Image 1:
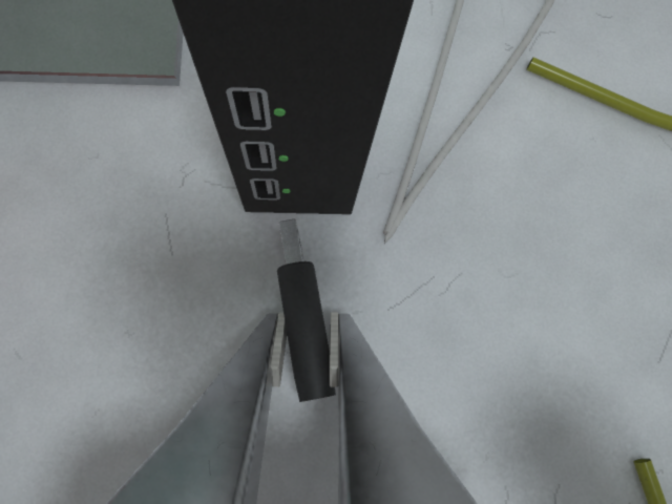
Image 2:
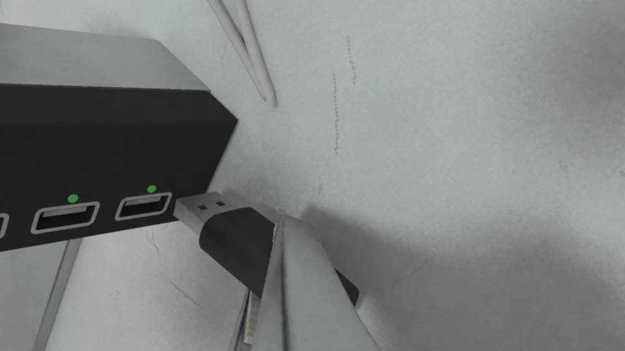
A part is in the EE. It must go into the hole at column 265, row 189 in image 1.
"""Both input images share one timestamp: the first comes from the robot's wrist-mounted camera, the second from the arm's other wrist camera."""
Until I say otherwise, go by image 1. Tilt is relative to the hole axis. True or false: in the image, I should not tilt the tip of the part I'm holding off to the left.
True
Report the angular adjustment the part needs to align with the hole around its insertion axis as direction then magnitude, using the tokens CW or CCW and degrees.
CW 4
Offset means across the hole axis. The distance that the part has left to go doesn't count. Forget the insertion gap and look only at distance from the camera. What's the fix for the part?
Move it toward the camera.
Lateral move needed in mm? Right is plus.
-6.4 mm
